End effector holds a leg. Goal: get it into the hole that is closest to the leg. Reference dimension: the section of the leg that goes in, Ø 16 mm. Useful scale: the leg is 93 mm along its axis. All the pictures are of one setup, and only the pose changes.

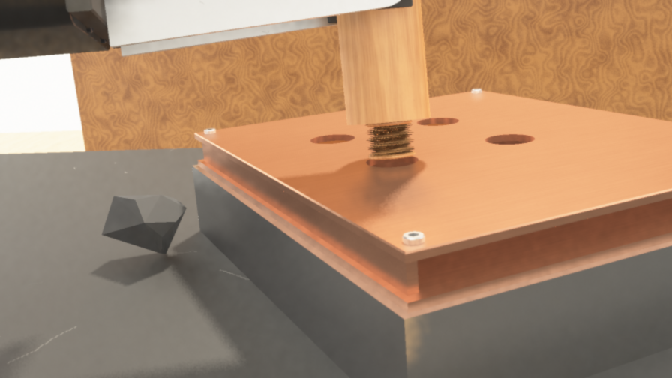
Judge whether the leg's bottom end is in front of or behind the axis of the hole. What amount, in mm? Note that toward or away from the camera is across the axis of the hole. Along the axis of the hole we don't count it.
0.2 mm behind
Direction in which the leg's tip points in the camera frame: [0.10, 0.99, 0.11]

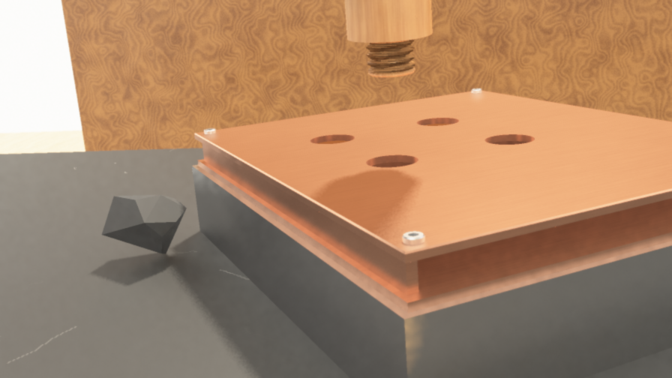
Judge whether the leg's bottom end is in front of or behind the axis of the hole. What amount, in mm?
5.0 mm behind
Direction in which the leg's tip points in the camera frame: [0.08, 0.95, 0.32]

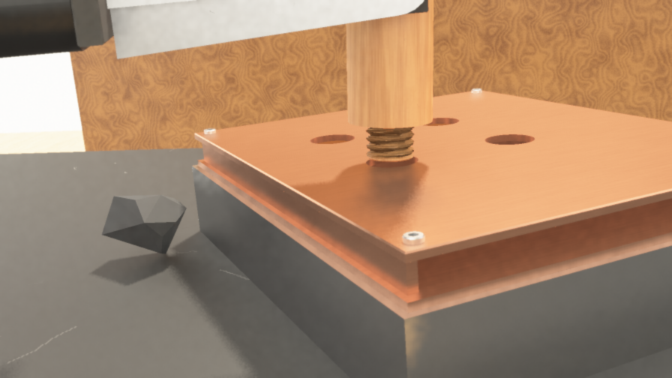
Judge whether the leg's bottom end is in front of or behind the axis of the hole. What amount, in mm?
1.5 mm in front
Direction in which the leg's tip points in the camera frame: [0.02, 0.97, 0.25]

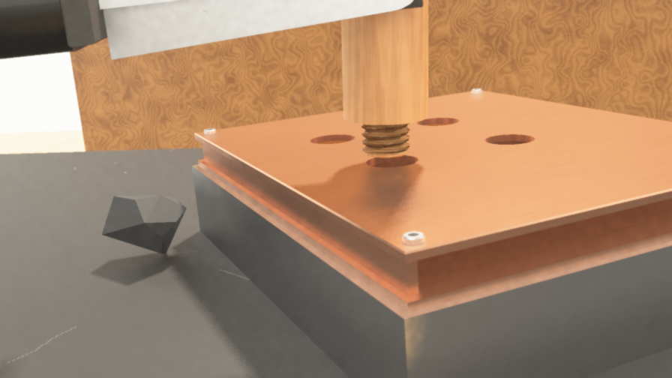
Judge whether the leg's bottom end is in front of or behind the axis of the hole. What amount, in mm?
0.4 mm in front
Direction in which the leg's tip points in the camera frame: [0.03, 0.96, 0.27]

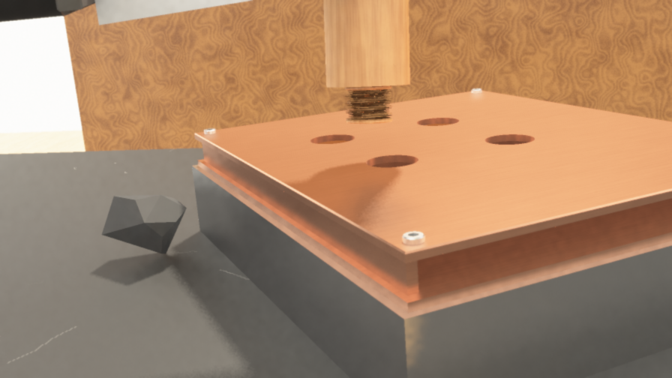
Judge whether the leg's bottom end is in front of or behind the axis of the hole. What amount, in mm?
2.7 mm behind
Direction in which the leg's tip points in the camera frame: [0.04, 0.99, 0.15]

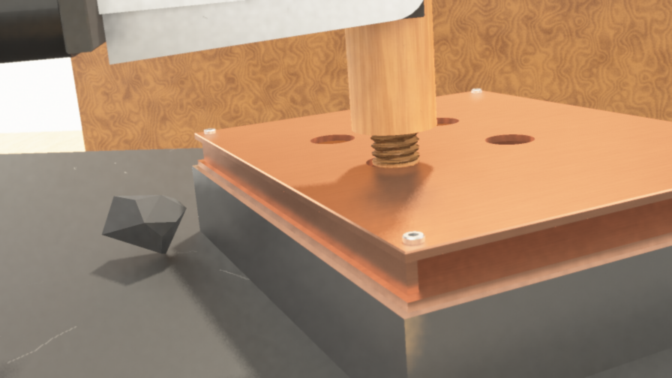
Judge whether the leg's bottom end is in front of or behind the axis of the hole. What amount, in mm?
3.5 mm in front
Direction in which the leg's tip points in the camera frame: [0.07, 0.96, 0.26]
